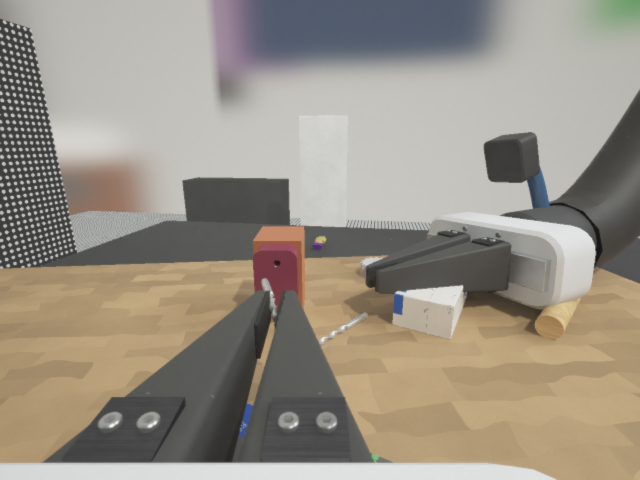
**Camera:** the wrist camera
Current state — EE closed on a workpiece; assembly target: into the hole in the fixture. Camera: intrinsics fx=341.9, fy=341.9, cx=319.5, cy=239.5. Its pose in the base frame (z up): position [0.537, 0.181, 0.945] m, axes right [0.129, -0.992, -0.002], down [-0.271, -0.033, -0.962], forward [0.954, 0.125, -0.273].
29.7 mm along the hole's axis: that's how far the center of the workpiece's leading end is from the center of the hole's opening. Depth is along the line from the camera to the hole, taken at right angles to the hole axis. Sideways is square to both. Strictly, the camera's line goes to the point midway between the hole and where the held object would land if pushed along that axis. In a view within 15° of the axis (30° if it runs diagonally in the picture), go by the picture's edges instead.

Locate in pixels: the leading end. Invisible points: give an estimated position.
(264, 281)
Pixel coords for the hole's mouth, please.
(276, 263)
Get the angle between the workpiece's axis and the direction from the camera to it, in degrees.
18°
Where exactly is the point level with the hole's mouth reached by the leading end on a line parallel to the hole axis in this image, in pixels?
(271, 264)
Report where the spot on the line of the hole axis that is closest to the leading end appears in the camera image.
(270, 280)
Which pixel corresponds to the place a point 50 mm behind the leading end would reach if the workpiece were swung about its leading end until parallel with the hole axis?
(247, 324)
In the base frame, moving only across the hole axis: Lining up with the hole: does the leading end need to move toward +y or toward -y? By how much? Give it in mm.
-y, 3.7 mm
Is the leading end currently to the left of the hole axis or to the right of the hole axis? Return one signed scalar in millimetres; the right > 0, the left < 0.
-3.1
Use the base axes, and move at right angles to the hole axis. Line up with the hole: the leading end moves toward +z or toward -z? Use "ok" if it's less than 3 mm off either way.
ok
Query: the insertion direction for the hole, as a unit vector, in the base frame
[0.99, 0.13, 0.00]
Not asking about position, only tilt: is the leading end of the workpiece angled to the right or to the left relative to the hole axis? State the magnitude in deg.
Left, 12°
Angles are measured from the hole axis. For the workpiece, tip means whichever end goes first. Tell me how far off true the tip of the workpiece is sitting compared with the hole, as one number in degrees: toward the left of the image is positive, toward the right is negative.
12°
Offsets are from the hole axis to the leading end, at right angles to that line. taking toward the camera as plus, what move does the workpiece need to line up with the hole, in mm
+2.1 mm
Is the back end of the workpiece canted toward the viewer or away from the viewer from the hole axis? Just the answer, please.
Toward
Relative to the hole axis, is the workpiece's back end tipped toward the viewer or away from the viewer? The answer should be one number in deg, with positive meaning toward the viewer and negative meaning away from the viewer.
10
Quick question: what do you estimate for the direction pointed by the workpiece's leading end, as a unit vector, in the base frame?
[0.92, 0.38, -0.08]
